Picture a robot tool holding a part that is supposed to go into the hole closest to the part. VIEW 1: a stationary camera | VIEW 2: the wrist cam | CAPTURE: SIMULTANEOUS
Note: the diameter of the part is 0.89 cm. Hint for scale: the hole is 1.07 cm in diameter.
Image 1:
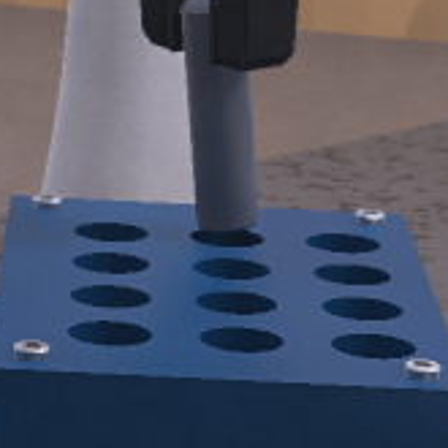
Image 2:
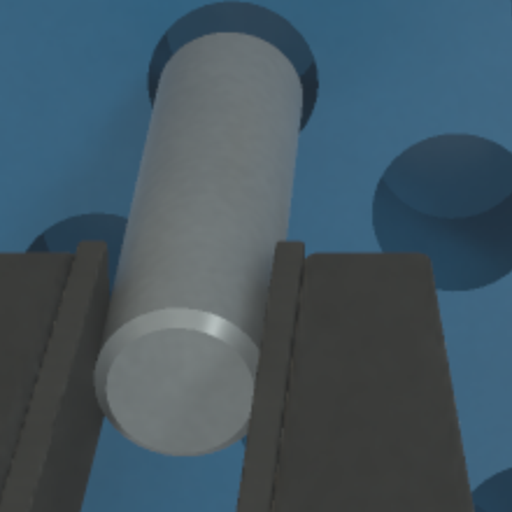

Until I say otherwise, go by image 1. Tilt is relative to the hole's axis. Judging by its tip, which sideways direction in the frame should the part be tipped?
Left
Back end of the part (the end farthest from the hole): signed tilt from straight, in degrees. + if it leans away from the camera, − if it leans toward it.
-4.2°
